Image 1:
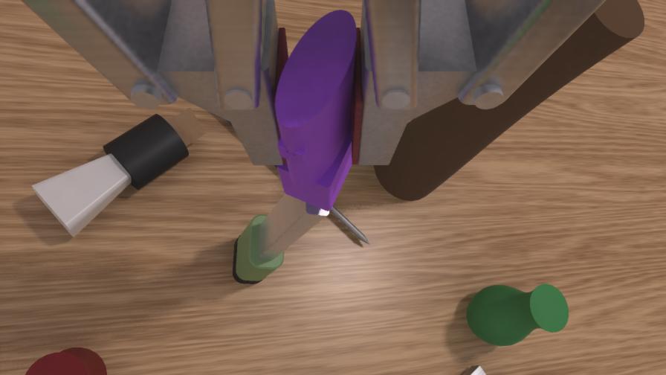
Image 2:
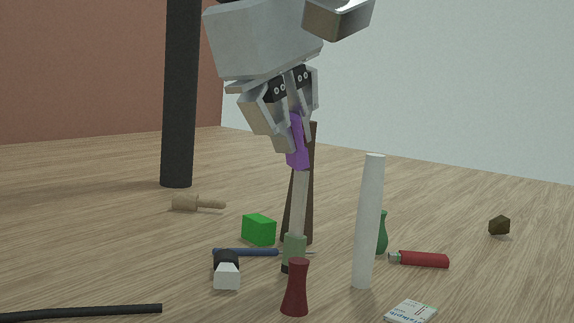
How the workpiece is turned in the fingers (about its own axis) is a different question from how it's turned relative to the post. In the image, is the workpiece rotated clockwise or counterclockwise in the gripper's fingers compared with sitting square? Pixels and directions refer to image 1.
clockwise

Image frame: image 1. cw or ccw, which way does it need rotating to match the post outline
ccw

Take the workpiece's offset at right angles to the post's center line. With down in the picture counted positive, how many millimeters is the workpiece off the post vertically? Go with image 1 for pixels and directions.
-4.6 mm

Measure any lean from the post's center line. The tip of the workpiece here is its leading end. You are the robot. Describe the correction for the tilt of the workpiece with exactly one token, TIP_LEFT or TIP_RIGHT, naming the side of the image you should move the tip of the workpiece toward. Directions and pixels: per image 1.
TIP_LEFT
